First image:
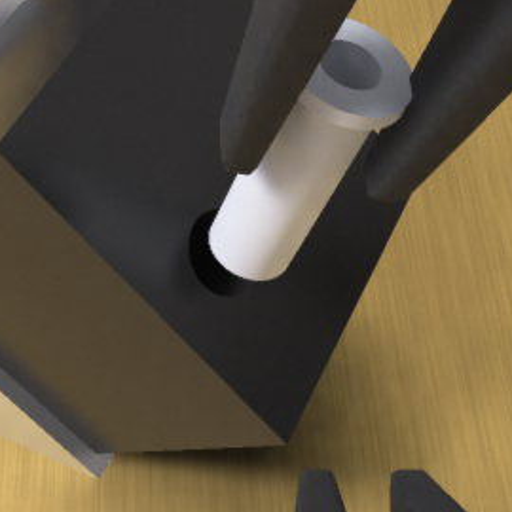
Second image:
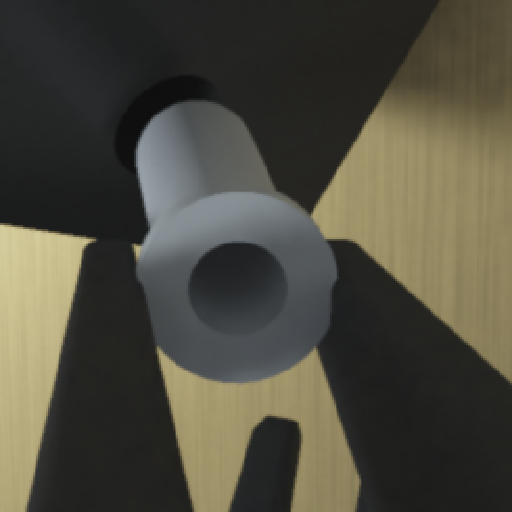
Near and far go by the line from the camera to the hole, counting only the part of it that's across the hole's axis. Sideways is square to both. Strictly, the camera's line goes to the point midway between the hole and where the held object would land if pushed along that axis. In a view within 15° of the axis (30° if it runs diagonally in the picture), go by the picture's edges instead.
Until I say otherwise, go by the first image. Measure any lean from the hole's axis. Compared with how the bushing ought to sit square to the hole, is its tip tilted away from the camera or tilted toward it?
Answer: Away from the camera
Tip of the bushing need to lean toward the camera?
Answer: Yes
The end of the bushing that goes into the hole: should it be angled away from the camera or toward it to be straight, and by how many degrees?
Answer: Toward the camera, 12°
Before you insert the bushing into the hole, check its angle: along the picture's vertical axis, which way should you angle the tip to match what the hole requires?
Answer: Up
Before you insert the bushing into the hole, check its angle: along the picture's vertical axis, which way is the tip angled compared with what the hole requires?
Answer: Down
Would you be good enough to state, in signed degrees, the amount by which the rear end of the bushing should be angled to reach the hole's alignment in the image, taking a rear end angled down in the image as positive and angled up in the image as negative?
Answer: +30°
